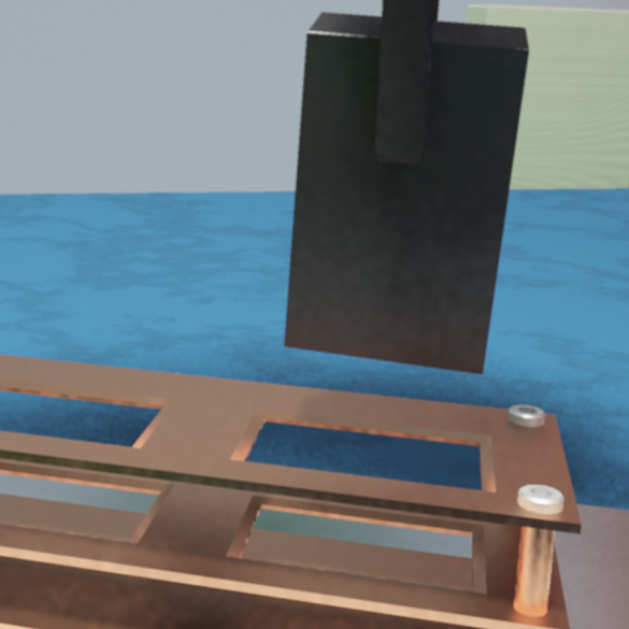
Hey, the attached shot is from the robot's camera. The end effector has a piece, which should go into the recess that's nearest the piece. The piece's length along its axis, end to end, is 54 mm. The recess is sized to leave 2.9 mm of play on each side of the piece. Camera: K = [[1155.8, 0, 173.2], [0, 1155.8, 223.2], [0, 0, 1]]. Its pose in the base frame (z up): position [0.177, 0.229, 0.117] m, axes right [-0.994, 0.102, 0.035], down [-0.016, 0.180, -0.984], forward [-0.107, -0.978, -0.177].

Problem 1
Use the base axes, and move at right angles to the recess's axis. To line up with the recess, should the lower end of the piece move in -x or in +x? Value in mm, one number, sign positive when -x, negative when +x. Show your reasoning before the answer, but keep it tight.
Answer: Move right ≈ -2.0 mm, along [-0.96, 0.29, 0.00]
Move away from the camera ≈ -4.8 mm, along [-0.29, -0.96, 0.00]
x: -2.0 × -0.96 + -4.8 × -0.29 = 3.3 mm
So: -3.3
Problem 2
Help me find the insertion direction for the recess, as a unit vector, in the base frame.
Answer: [0.00, 0.00, -1.00]
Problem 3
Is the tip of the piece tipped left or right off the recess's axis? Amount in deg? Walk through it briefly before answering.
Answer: Tip at (385, 339)
30 mm back along its center line: (403, 175)
If it were straight, that would be at (397, 167)
The difference has a component of 6.0 px right
At about 6.11 px/mm, that's 6.0 / 6.11 = 1.0 mm
Its back end leans asin(1.0 / 30) = 2° that way, so its tip points left
So: Left, 2 deg
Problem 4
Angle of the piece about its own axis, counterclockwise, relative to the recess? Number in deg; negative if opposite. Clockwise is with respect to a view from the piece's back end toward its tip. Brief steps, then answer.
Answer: Across its tip, its midline runs from (291, 326) to (482, 352)
Matched to the recess, that would run from (291, 326) to (482, 352)
So it's rolled about 0°
So: 0
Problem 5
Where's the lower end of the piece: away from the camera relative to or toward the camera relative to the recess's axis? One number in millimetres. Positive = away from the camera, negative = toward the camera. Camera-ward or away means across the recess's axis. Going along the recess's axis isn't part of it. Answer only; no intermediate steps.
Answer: 4.8
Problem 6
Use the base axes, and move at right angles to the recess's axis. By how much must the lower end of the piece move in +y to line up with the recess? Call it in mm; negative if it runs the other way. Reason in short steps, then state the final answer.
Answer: Move right ≈ -2.0 mm, along [-0.96, 0.29, 0.00]
Move away from the camera ≈ -4.8 mm, along [-0.29, -0.96, 0.00]
y: -2.0 × 0.29 + -4.8 × -0.96 = 4.0 mm
So: 4.0
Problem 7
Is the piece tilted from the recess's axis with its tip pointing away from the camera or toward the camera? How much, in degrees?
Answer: Away, 11 deg
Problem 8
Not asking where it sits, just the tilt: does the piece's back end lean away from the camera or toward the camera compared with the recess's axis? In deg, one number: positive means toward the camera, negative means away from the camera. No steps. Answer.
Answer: 11
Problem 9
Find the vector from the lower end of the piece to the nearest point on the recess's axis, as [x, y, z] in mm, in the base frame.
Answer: [3.4, 4.0, 0.0]
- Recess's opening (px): (365, 446)
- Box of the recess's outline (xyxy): [244, 413, 482, 486]
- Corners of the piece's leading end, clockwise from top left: (298, 306), (482, 331), (482, 375), (283, 347)
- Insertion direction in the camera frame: [-0.03, 0.98, 0.18]
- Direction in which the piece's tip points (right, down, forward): [-0.03, 0.93, 0.36]
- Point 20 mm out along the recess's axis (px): (373, 335)
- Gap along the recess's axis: 18.1 mm
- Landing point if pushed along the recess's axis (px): (378, 438)
